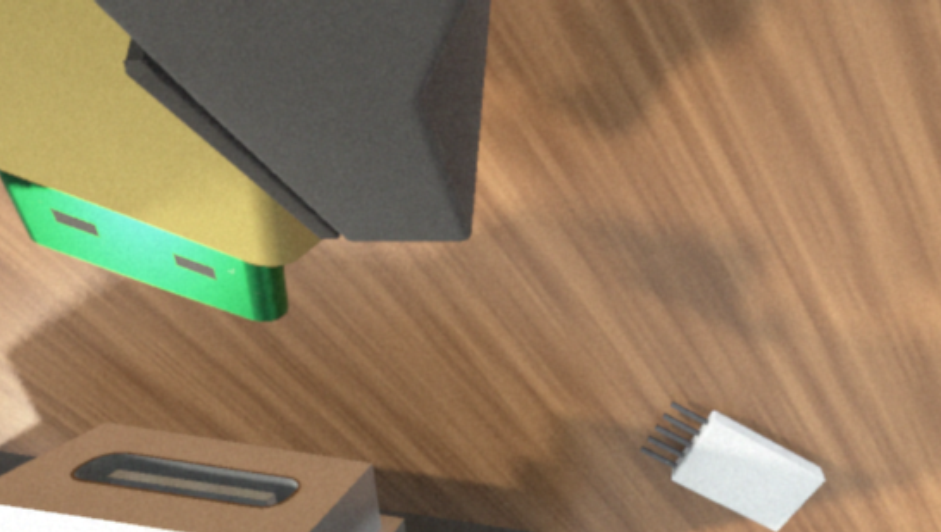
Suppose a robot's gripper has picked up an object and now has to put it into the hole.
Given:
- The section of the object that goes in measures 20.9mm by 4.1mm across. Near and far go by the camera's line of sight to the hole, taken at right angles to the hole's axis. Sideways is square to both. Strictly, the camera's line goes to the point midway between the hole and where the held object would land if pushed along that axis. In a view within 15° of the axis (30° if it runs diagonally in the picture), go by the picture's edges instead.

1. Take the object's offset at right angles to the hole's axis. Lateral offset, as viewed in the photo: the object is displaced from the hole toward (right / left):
Right
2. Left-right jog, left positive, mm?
3.6 mm
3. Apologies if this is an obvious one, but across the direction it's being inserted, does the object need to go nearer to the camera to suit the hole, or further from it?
nearer
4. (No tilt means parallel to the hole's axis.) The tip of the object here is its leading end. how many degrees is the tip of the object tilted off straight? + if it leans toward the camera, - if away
-21°
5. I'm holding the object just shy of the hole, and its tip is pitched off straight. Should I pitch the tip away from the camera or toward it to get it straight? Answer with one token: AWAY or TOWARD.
TOWARD
